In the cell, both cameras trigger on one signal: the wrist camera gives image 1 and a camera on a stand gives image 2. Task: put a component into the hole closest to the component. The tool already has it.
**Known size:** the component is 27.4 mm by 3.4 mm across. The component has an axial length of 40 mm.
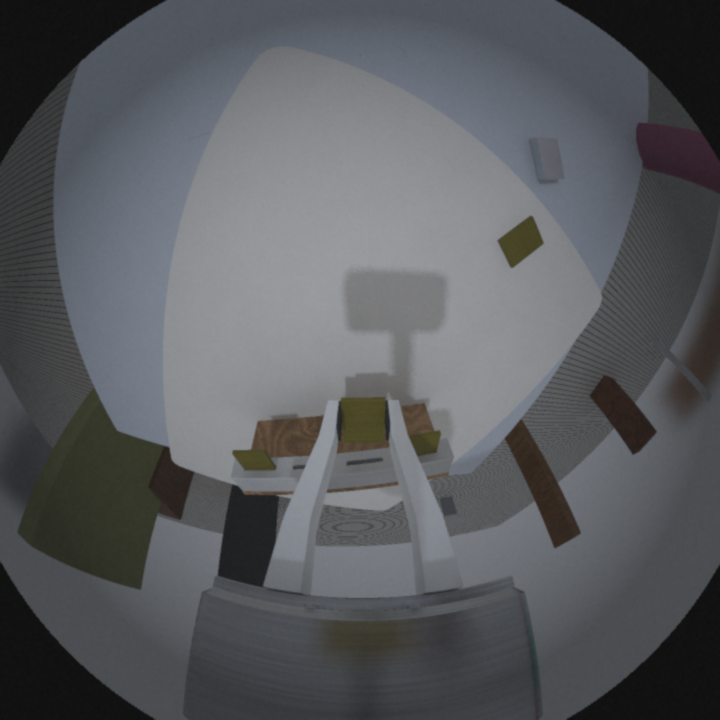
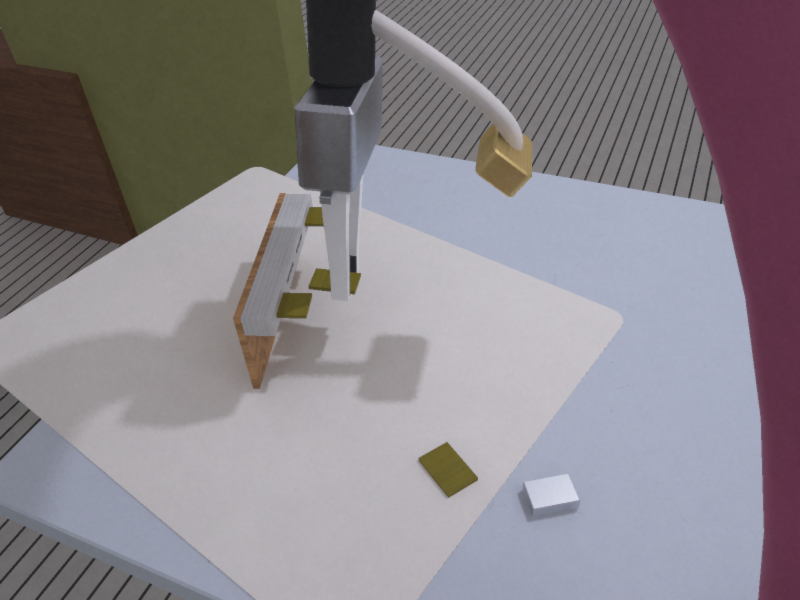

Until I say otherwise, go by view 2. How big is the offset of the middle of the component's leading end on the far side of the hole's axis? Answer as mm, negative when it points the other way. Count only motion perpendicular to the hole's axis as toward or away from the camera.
2.6
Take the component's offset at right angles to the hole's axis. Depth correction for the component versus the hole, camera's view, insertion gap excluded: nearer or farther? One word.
nearer
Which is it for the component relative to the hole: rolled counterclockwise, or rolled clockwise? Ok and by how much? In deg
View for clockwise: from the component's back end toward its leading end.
Clockwise, 5.3 degrees
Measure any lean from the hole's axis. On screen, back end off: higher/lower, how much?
Lower, 5.7°
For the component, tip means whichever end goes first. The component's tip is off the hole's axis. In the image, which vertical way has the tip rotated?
Up
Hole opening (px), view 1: (364, 461)
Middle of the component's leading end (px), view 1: (363, 441)
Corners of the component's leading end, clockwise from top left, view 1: (344, 439), (382, 439), (383, 442), (344, 443)
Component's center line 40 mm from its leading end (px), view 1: (363, 399)
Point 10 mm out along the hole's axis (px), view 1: (363, 454)
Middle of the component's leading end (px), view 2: (312, 278)
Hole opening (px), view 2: (290, 272)
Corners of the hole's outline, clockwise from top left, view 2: (293, 261), (293, 264), (287, 284), (286, 281)
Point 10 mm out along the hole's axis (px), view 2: (301, 272)
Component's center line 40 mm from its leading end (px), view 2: (357, 283)
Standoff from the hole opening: 19.0 mm
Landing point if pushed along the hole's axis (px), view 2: (290, 278)
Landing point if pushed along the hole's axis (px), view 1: (365, 455)
